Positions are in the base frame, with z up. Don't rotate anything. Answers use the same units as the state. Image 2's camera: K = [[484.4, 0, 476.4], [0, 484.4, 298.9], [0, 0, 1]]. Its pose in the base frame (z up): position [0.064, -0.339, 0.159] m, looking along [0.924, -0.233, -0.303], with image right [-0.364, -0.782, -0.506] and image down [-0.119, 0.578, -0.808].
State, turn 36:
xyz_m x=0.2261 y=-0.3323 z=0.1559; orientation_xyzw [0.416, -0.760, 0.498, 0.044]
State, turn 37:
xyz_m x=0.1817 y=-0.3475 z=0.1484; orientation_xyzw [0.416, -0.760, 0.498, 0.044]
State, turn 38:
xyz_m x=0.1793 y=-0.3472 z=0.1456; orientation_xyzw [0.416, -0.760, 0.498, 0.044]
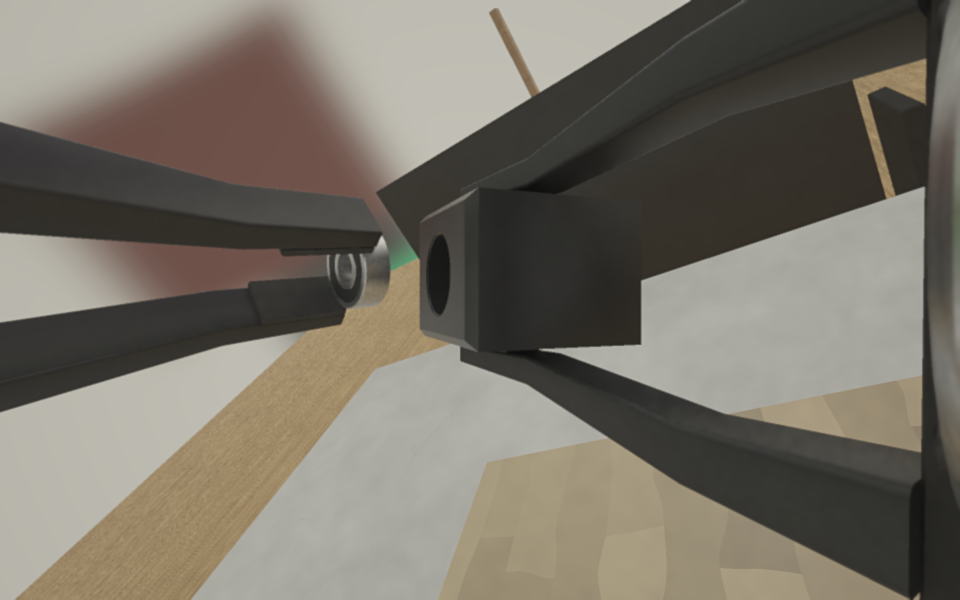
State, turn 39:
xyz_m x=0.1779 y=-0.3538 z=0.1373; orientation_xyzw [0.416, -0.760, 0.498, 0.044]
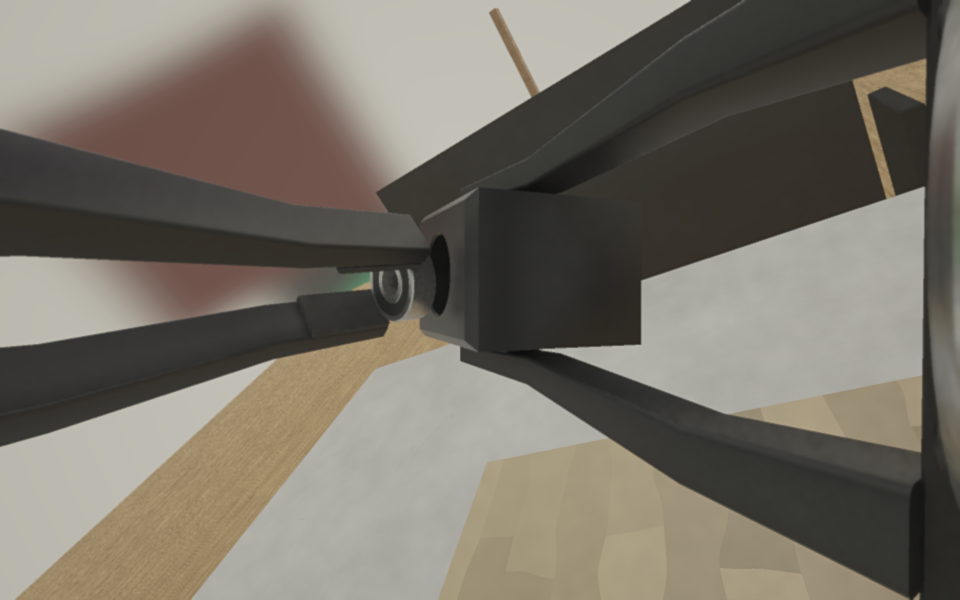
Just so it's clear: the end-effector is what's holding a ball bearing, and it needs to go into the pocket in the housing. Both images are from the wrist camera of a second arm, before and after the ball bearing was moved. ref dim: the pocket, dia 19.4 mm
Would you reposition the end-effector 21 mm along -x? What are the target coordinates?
x=0.1569 y=-0.3538 z=0.1373
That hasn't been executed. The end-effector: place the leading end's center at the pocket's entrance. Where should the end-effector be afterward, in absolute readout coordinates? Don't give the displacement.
x=0.1753 y=-0.3592 z=0.1354
